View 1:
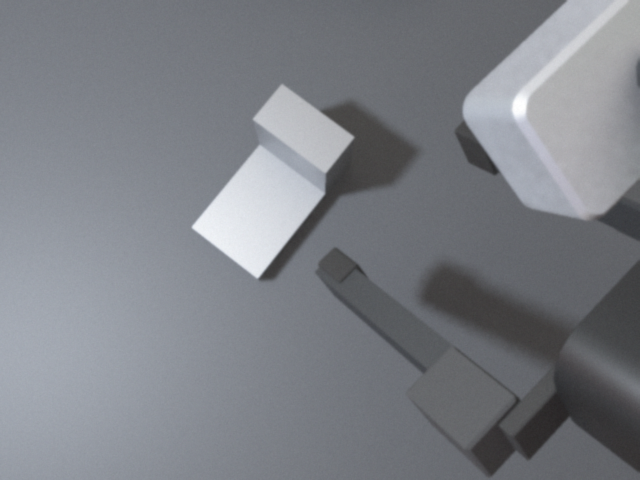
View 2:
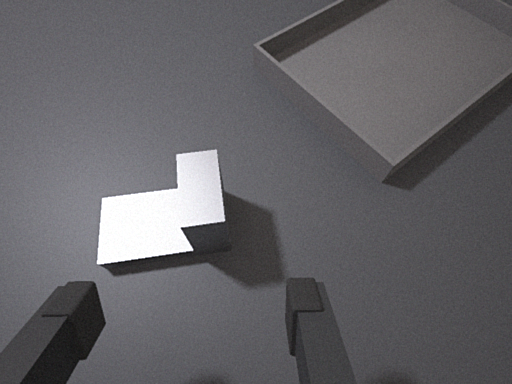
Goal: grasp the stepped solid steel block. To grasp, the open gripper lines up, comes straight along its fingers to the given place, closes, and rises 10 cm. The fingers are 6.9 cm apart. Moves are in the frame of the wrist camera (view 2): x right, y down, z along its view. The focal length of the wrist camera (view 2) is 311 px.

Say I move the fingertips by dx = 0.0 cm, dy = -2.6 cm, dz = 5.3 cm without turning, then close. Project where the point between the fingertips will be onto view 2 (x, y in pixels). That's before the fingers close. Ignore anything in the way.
(213, 220)

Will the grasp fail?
No.

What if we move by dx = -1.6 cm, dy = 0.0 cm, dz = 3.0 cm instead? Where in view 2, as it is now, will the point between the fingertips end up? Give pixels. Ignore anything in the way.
(172, 279)

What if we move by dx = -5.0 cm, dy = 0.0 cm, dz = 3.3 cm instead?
(104, 277)
